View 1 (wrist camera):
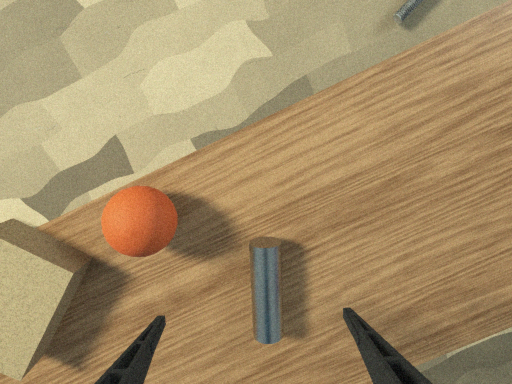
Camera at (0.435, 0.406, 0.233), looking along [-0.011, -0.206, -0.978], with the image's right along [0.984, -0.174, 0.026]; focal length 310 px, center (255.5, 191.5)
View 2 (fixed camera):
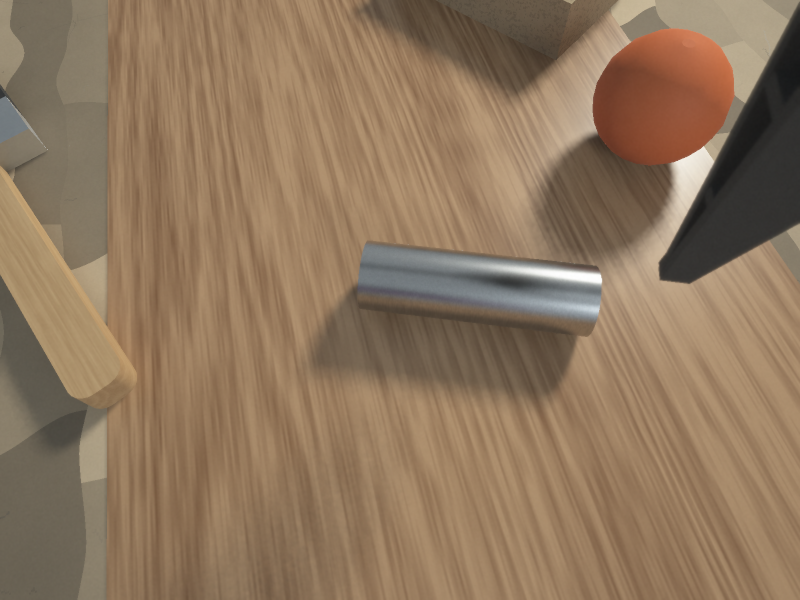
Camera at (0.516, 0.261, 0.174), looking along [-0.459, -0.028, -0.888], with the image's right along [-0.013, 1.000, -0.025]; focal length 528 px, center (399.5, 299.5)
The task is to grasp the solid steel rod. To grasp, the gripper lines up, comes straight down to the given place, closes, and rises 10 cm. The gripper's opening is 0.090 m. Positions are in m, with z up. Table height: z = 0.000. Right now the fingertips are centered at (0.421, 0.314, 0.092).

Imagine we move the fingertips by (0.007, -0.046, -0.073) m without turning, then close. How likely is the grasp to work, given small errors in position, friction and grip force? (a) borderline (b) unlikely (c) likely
a

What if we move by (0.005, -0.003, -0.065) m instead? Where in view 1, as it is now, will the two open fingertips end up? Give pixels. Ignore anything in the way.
(197, 267) and (322, 262)

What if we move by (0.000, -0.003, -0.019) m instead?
(175, 304) and (333, 298)
